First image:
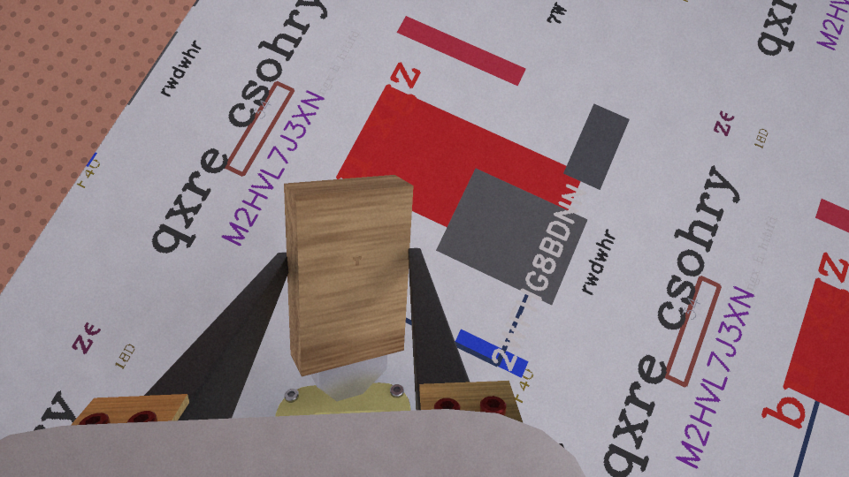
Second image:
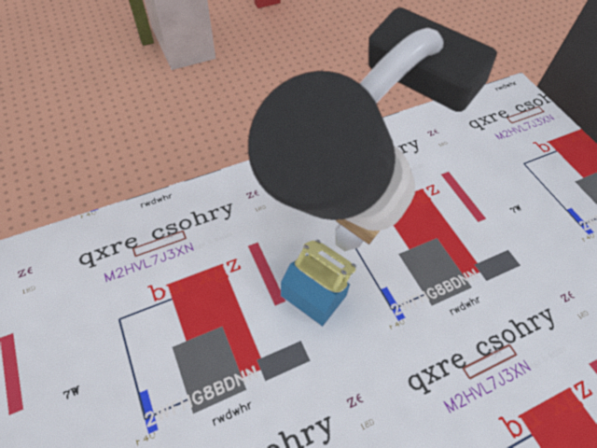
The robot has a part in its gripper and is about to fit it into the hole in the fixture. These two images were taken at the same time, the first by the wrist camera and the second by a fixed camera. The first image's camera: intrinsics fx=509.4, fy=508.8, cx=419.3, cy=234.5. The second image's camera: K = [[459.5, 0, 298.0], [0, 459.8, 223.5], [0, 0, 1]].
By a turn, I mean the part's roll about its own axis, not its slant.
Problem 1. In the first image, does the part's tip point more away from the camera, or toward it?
away
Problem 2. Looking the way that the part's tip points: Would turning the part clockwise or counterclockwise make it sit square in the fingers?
clockwise
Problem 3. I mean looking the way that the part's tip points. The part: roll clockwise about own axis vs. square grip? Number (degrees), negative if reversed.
-26
